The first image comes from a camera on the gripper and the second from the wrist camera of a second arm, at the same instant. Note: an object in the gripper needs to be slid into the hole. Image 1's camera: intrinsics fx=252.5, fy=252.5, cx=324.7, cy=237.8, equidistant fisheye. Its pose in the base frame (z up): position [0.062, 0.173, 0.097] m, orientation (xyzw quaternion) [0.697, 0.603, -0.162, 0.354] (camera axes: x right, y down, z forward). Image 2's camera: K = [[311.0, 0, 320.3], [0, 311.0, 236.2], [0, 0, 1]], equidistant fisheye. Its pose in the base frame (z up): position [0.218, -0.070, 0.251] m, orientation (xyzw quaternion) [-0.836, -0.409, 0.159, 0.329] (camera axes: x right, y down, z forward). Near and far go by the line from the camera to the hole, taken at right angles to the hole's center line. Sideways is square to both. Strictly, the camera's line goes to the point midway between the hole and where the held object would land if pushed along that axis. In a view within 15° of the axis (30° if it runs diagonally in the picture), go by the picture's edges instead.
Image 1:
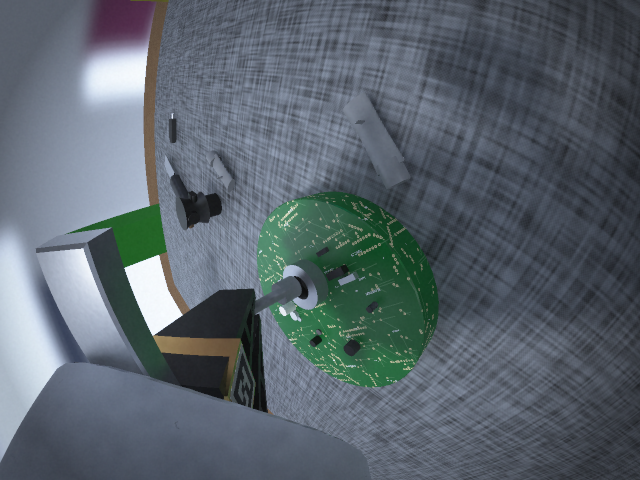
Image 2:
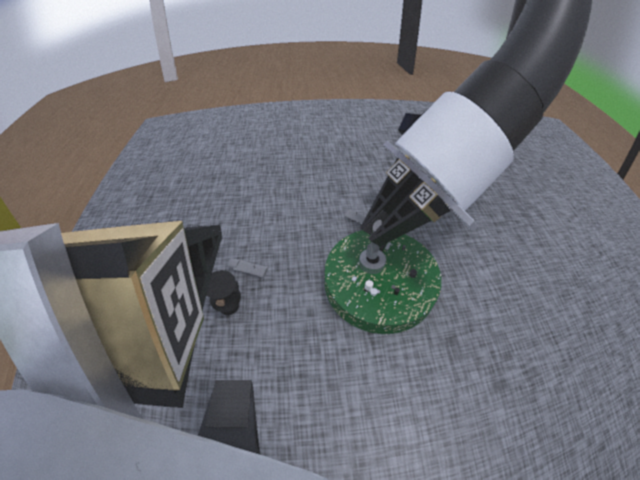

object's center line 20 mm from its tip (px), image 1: [261, 304]
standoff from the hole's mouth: 0.003 m

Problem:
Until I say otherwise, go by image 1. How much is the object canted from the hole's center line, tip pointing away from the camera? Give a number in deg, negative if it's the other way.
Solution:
-1
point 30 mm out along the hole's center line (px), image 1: [249, 316]
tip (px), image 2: [371, 254]
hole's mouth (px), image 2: [372, 258]
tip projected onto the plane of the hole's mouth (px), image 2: [371, 256]
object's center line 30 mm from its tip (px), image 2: [375, 232]
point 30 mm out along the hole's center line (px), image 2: [377, 236]
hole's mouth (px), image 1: [299, 288]
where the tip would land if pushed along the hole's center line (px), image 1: [298, 283]

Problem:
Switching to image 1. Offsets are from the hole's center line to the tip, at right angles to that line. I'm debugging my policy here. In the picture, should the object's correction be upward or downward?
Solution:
Downward

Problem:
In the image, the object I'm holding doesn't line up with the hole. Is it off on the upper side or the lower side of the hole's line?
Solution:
upper
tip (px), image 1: [294, 285]
